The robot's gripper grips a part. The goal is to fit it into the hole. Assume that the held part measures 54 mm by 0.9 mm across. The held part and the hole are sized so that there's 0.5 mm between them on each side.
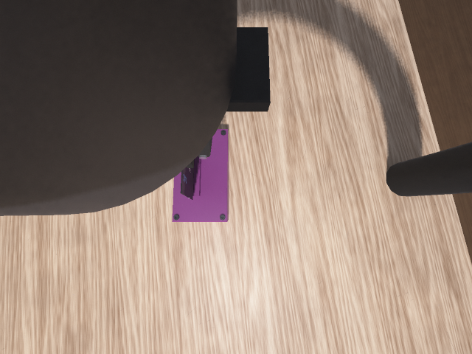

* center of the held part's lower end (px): (193, 176)
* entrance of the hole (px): (193, 166)
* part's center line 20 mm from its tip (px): (191, 173)
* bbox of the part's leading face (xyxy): [192, 155, 194, 198]
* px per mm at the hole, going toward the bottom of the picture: 0.8
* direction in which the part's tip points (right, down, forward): [-0.11, 0.17, 0.98]
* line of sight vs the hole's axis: 16 deg
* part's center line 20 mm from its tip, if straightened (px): (189, 174)
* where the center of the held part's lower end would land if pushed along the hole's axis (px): (193, 176)
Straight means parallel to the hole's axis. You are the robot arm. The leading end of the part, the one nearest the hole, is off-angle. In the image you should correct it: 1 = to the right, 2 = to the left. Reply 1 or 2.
1
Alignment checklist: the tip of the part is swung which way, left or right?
left
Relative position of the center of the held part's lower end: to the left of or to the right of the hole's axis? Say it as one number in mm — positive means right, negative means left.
0.5
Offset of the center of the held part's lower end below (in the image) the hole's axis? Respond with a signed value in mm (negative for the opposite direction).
11.9
